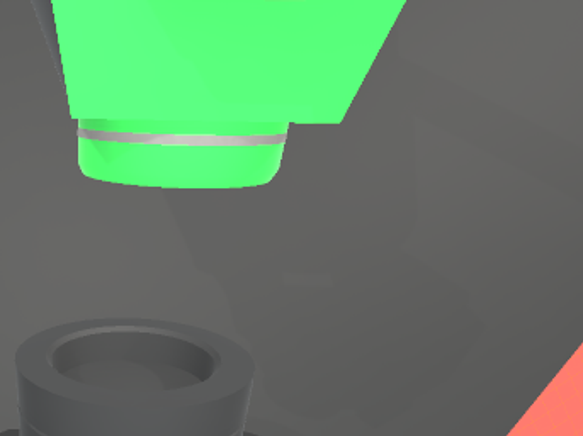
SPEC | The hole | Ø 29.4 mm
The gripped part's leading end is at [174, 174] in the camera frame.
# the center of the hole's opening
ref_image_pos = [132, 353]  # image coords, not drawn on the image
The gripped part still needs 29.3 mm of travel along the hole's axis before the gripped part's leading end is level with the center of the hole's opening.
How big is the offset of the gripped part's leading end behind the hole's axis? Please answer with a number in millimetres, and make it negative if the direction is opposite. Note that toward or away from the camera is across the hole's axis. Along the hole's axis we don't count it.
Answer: -2.0

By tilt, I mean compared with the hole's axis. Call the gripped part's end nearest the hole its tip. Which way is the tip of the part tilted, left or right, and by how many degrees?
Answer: Left, 1.7 degrees

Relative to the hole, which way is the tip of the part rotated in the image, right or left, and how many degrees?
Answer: Left, 1.7 degrees

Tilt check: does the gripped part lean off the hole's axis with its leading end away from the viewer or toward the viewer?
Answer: away

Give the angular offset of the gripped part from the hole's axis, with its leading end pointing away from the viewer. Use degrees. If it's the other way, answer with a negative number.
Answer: 4.9

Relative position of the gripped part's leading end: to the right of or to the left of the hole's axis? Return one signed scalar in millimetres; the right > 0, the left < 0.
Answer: 4.6
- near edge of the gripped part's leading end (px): [175, 187]
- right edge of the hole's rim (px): [215, 358]
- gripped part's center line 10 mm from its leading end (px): [183, 92]
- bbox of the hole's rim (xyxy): [51, 327, 215, 388]
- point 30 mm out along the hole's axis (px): [143, 168]
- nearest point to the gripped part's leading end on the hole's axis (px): [142, 173]
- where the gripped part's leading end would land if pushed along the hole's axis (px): [158, 359]
